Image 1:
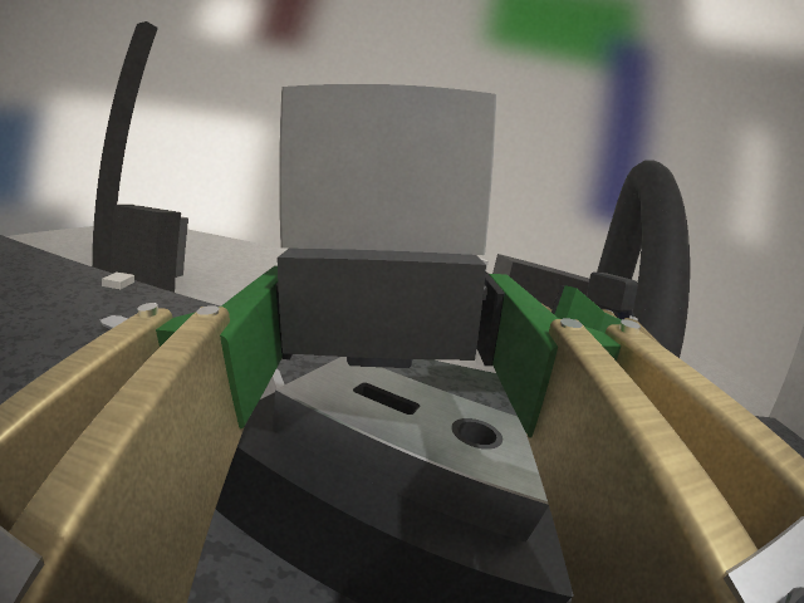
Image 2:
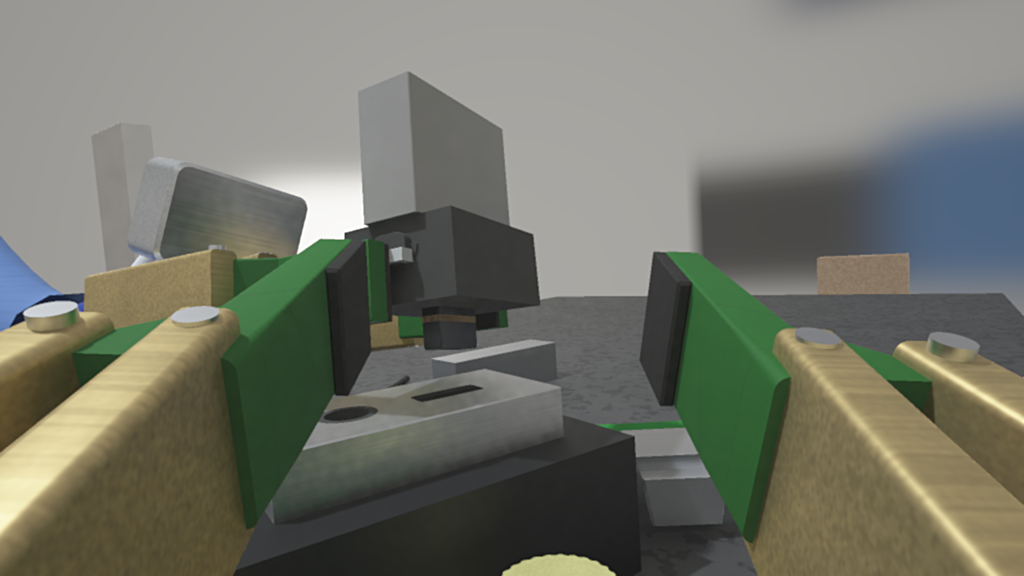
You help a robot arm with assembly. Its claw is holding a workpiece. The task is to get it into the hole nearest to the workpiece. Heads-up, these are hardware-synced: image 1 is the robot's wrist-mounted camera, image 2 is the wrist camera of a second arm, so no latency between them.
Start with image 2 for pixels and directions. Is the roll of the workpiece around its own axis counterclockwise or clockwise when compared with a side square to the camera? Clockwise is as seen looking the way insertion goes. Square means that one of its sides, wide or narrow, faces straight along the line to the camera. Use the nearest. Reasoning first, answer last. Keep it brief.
Across its tip, its midline runs from (443, 350) to (460, 348)
Square to the camera, that would run from (440, 350) to (462, 348)
So it's rolled about 36° clockwise
So: Clockwise

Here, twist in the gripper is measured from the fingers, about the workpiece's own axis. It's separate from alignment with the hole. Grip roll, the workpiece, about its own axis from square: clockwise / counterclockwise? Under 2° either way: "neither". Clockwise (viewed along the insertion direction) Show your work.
Across its tip, its midline runs from (443, 350) to (460, 348)
Square in the fingers, that would run from (443, 350) to (460, 348)
So it's rolled about 0°
So: neither

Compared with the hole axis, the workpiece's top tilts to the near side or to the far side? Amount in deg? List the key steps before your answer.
If it were straight, the workpiece would be seen about 81° from end-on
It's seen about 93° from end-on
Its top leans 93 - 81 = 12° to the far side, so its tip points to the near side
So: Far side, 12°

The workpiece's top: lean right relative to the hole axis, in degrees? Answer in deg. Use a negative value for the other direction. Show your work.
Tip at (451, 349)
50 mm back along its center line: (442, 198)
If it were straight, that would be at (440, 191)
The difference has a component of 1.3 px right
At about 3.12 px/mm, that's 1.3 / 3.12 = 0.4 mm
Its top leans asin(0.4 / 50) = 0° that way
So: 0

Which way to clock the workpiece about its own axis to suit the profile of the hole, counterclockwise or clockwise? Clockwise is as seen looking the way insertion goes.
Clockwise

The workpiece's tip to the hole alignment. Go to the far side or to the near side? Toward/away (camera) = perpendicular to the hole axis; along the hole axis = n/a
Near side

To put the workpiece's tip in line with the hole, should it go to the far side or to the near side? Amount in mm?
Near side, 4.2 mm

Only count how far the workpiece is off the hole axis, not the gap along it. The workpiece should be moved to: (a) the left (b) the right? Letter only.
a
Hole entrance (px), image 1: (386, 398)
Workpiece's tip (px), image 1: (379, 361)
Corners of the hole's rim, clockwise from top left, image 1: (354, 390), (365, 383), (418, 404), (409, 413)
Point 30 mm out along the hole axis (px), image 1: (405, 313)
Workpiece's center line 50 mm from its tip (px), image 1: (384, 200)
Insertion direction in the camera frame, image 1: [-0.21, 0.95, 0.23]
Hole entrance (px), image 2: (447, 392)
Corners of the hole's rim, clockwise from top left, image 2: (412, 397), (469, 385), (481, 388), (423, 401)
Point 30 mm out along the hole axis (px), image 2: (440, 297)
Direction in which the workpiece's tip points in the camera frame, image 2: [0.08, 0.99, -0.13]
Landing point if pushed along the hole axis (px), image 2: (454, 389)
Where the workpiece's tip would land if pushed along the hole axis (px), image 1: (372, 396)
